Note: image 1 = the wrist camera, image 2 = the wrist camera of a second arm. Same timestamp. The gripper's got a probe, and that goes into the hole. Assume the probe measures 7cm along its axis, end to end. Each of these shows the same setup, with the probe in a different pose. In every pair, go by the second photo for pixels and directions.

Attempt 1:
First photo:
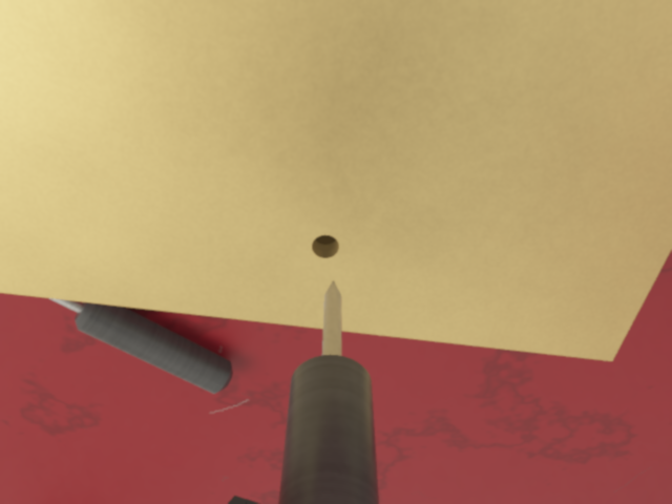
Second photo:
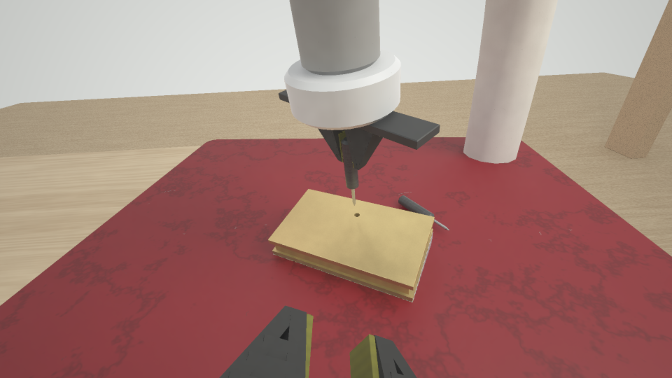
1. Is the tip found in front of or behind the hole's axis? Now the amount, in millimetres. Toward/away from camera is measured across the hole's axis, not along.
Behind, 0.2 mm
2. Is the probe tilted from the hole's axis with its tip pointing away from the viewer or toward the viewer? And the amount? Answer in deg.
Away, 1°
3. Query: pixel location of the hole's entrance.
(357,214)
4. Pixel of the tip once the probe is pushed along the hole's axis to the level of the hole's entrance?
(355,214)

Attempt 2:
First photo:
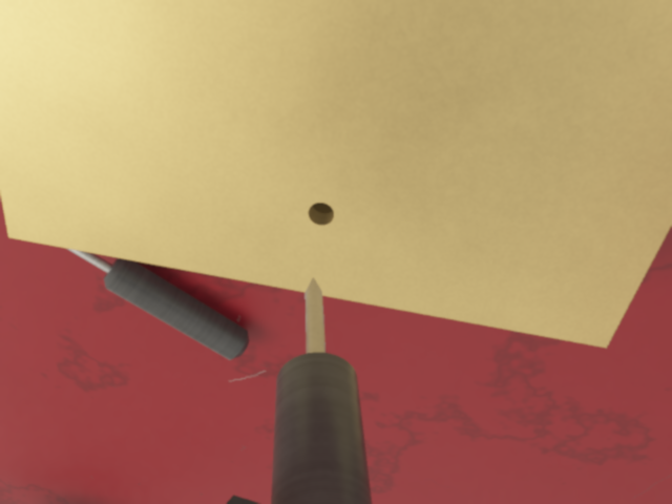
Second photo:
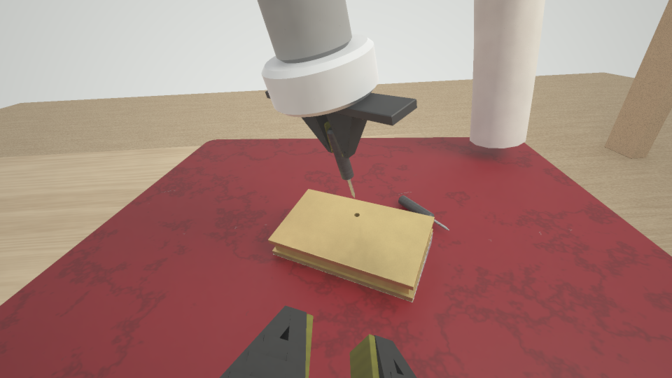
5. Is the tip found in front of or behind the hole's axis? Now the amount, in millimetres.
Behind, 1.8 mm
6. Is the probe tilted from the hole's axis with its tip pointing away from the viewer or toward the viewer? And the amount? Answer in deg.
Toward, 3°
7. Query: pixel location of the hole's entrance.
(357,214)
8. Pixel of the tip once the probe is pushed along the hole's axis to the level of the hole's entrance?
(356,213)

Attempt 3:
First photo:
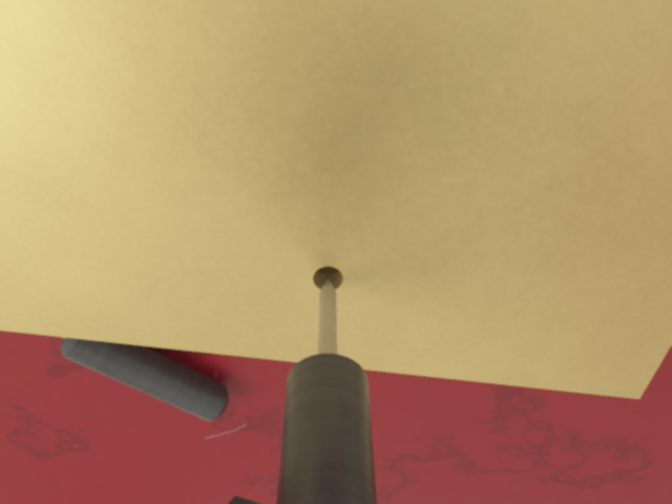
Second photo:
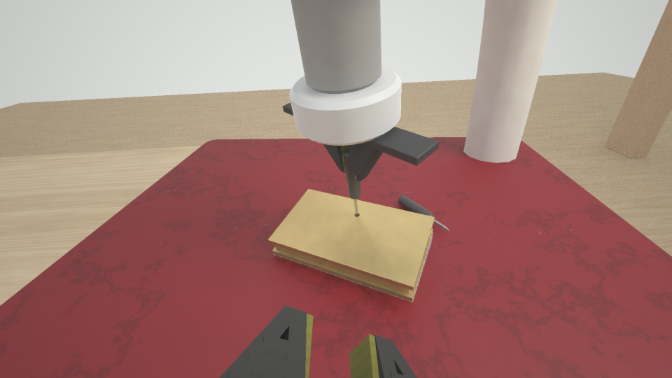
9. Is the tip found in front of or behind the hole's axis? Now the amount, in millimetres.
0.0 mm
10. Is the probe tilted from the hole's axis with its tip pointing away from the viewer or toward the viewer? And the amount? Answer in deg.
0°
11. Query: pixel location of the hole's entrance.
(357,214)
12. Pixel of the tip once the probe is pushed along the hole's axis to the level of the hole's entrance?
(357,214)

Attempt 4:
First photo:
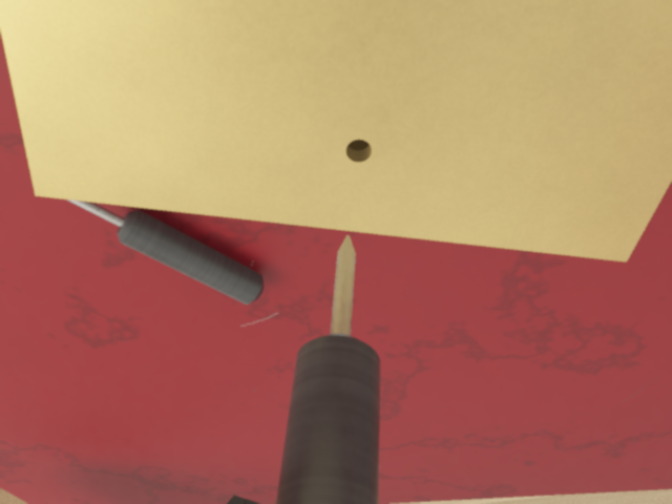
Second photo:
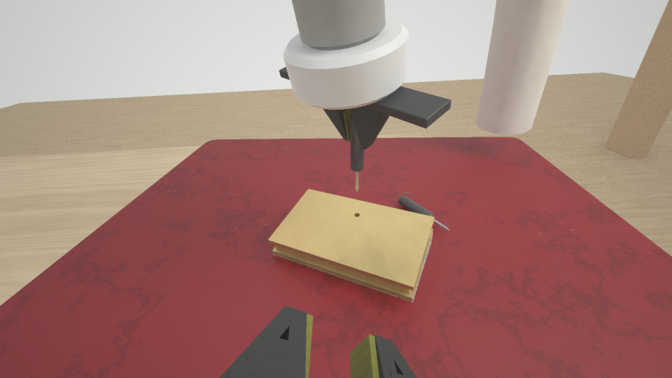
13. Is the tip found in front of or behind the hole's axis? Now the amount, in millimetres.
In front, 1.2 mm
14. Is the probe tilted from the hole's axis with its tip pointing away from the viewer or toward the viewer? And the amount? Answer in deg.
Toward, 4°
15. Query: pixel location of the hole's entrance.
(357,214)
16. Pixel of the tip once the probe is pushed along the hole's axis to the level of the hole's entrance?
(359,215)

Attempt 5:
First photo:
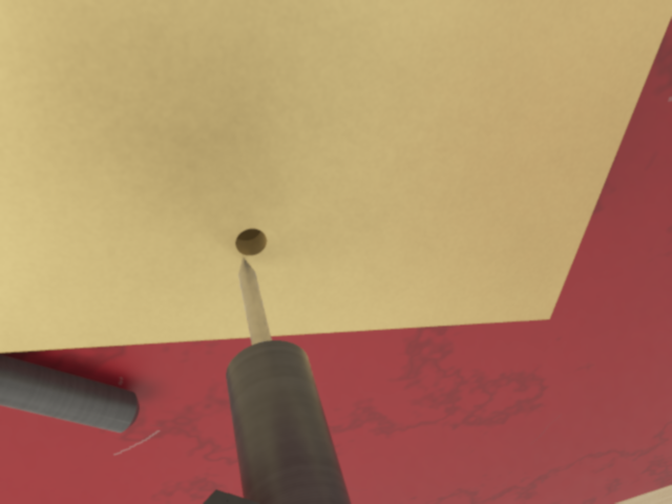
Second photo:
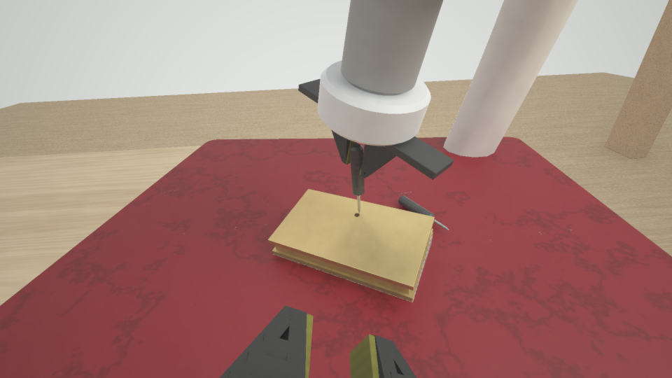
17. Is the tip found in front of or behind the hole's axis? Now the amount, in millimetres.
Behind, 2.2 mm
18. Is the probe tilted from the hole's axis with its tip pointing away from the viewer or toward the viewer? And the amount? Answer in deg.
Toward, 4°
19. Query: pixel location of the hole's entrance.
(357,214)
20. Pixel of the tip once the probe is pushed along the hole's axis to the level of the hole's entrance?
(359,213)
